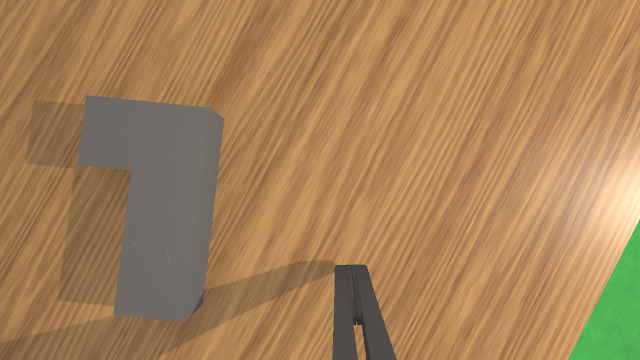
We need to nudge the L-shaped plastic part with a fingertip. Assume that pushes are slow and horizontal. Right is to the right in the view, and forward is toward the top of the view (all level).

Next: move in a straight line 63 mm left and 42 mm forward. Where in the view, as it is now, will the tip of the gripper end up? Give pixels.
(186, 157)

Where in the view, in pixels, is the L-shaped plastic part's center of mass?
(163, 193)

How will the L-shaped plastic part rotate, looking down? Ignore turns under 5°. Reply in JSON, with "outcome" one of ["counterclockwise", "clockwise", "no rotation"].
{"outcome": "counterclockwise"}

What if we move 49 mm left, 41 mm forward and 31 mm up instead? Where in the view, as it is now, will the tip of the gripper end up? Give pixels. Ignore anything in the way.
(187, 149)

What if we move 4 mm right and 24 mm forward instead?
(361, 203)
